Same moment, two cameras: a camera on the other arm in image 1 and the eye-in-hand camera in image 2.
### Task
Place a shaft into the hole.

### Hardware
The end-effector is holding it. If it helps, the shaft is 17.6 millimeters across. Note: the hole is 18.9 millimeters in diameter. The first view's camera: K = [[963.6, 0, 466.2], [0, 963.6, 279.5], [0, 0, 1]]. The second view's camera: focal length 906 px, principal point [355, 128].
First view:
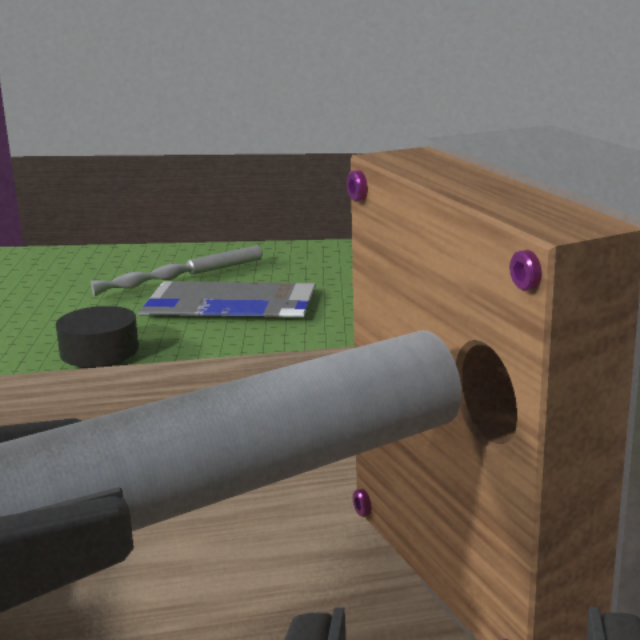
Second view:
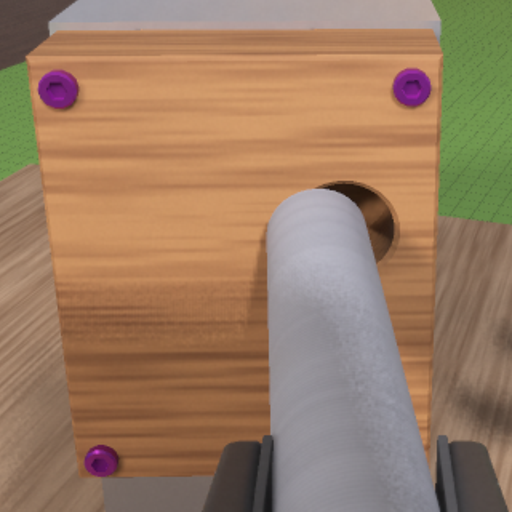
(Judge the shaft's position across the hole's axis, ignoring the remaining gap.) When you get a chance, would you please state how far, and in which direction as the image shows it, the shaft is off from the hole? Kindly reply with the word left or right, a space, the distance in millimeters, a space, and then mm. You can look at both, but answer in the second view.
left 4.9 mm
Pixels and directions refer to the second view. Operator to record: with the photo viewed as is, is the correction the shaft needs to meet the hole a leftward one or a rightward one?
Rightward
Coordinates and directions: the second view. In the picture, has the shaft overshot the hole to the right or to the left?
It has overshot to the left.
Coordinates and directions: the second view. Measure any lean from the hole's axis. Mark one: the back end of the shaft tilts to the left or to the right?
right
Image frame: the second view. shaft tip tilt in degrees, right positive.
-5
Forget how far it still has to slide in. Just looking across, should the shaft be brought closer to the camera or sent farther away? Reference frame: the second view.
farther away
